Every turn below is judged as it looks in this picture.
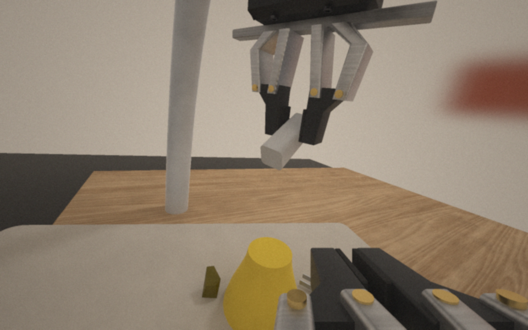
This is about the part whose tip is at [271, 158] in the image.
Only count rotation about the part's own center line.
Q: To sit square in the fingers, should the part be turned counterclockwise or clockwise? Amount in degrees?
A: 9° counterclockwise
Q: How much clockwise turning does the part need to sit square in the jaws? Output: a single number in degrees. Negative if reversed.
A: -9
